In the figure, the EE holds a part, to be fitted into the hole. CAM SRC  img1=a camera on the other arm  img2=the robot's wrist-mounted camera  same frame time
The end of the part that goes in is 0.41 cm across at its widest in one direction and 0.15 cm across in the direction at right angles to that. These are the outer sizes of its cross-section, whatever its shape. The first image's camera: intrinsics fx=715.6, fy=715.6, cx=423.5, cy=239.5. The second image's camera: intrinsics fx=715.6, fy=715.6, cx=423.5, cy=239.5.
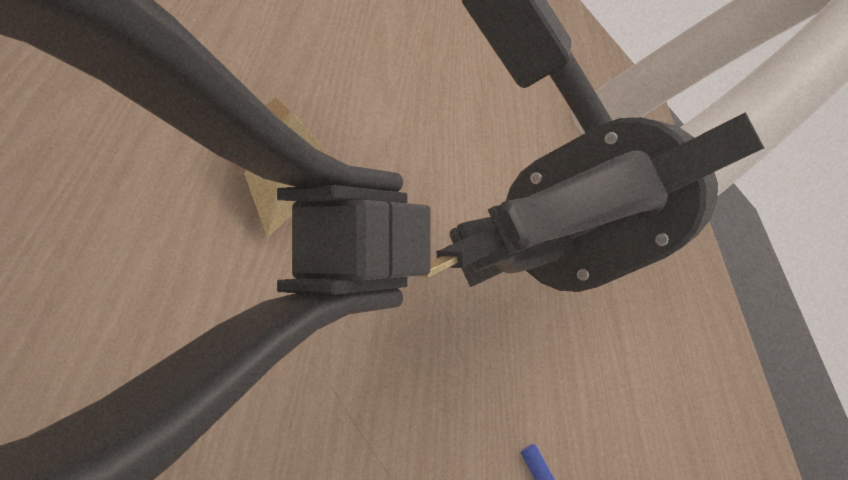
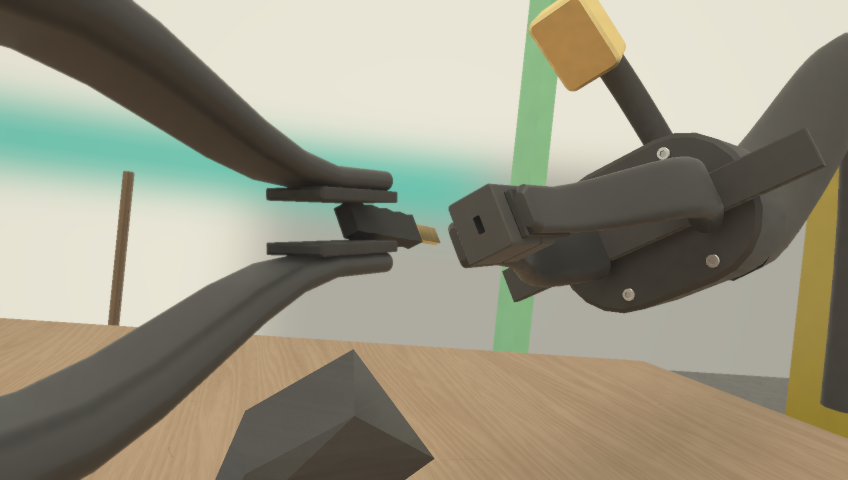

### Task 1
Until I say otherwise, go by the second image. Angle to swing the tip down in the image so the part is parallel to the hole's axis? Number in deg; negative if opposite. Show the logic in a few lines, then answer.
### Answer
Tip at [435, 236]
30 mm back along its center line: [374, 224]
If it were straight, that would be at [351, 239]
The difference has a component of 14.0 px up in the image
At about 4.83 px/mm, that's 14.0 / 4.83 = 2.9 mm
Its rear end leans asin(2.9 / 30) = 6° that way, so its tip points down in the image
Answer: -6
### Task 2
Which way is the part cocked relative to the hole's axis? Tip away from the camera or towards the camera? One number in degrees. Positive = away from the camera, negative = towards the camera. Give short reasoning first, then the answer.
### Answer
Tip at [435, 236]
30 mm back along its center line: [374, 224]
If it were straight, that would be at [351, 239]
The difference has a component of 20.4 px towards the camera
At about 3.63 px/mm, that's 20.4 / 3.63 = 5.6 mm
Its rear end leans asin(5.6 / 30) = 11° that way, so its tip points away from the camera
Answer: 11
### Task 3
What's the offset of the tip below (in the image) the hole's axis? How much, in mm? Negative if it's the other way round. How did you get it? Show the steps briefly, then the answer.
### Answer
Tip at [435, 236], hole at [479, 224]
Gap along the axis ≈ 9.1 mm
Pushed straight in, it lands at [456, 236]
Its miss has a component of 10.7 px down in the image
Scale that way ≈ 4.0 px/mm
Offset = 10.7 / 4.0 = 2.7 mm
Answer: 2.7
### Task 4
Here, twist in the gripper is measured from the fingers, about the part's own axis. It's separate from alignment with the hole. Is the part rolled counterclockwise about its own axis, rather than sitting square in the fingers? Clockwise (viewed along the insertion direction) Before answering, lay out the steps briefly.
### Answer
Across its tip, its midline runs from [432, 229] to [438, 244]
Square in the fingers, that would run from [435, 228] to [434, 245]
So it's rolled about 25° counterclockwise
Answer: yes
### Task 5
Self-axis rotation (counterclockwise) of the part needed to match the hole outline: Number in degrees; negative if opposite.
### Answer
-1
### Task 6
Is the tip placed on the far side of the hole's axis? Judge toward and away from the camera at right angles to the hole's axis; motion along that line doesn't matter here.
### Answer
yes
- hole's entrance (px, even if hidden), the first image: [396, 240]
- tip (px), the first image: [420, 273]
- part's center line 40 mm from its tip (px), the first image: [497, 236]
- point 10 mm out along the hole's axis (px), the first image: [421, 240]
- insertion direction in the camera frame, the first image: [-0.51, 0.00, -0.86]
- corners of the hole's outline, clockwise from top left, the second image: [472, 218], [479, 214], [485, 231], [479, 235]
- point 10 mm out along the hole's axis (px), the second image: [456, 225]
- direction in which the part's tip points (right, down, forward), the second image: [0.43, 0.08, 0.90]
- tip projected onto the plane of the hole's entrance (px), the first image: [397, 275]
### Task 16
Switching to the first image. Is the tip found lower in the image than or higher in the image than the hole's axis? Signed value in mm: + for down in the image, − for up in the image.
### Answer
7.4
